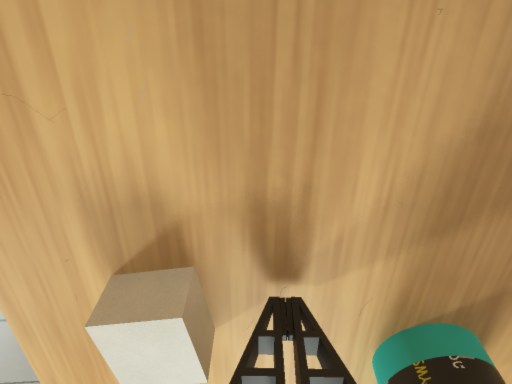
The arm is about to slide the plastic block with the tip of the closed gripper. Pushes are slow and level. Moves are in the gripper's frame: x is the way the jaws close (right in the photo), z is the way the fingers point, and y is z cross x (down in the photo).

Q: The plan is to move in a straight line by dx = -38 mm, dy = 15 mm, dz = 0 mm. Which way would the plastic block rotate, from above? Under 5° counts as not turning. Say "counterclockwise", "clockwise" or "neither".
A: clockwise

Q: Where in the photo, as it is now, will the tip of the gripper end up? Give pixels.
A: (191, 323)

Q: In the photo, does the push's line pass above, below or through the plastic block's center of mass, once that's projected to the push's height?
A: Below it

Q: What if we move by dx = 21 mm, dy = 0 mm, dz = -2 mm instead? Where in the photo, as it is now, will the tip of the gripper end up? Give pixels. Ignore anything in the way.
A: (340, 305)

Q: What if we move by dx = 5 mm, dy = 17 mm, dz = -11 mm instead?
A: (297, 353)

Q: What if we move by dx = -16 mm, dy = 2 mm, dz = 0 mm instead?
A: (244, 302)

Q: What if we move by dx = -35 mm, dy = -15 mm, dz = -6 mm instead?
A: (189, 281)
